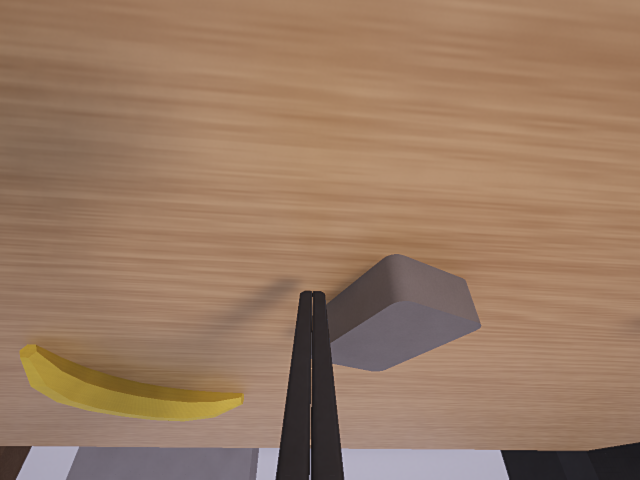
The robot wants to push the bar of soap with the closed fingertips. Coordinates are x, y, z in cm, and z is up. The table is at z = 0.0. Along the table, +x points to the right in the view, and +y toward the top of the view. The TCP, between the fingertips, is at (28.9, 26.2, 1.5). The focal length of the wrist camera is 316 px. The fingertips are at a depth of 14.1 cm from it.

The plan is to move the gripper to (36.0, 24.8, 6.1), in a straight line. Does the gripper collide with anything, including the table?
No
